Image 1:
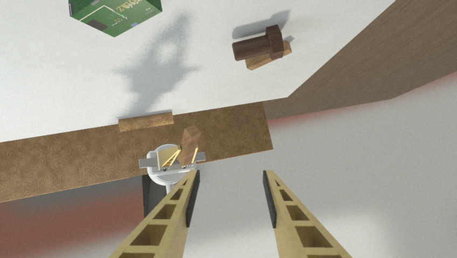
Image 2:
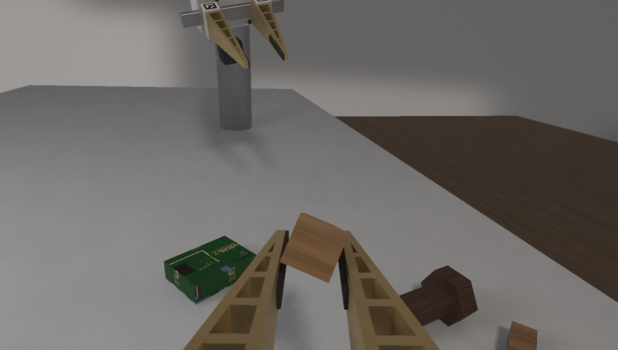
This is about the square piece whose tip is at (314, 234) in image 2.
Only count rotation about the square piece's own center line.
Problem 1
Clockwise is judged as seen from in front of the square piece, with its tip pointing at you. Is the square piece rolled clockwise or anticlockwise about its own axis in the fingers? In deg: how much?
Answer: anticlockwise, 23°
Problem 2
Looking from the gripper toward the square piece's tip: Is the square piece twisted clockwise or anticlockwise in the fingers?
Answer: clockwise
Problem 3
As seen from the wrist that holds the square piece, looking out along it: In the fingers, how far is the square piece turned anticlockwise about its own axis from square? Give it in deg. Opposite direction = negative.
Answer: -23
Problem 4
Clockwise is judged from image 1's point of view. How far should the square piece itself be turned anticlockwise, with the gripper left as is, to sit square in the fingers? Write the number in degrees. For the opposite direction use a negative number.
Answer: -23
